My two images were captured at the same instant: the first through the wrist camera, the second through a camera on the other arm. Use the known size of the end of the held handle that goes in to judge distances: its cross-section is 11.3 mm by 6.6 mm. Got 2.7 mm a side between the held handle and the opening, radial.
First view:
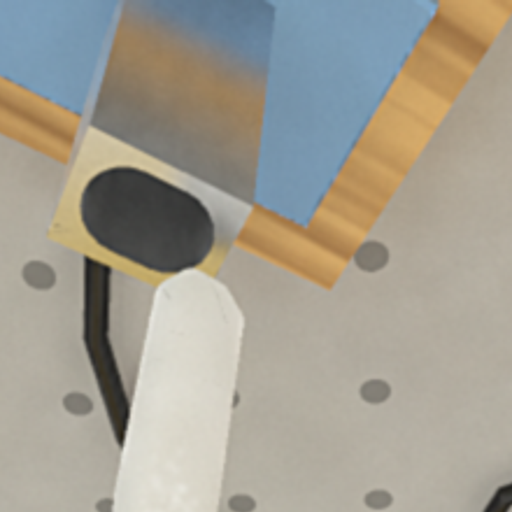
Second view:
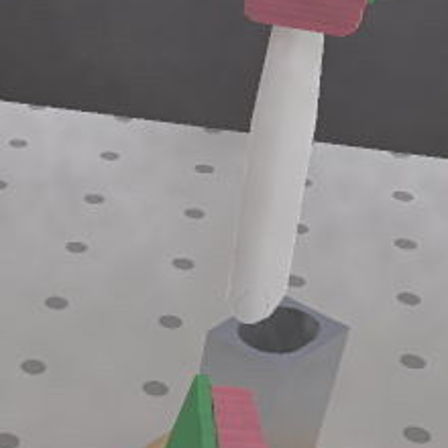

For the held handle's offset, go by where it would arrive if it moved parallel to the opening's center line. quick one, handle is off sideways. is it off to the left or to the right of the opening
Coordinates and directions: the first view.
to the right

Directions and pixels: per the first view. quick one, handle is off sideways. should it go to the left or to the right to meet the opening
to the left

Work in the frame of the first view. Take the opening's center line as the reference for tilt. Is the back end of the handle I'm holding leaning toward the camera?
No.

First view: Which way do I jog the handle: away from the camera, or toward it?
toward

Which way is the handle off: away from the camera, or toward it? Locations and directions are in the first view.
away

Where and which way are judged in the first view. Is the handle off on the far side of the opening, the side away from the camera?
Yes

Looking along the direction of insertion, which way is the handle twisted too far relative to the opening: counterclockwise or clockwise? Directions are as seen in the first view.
clockwise
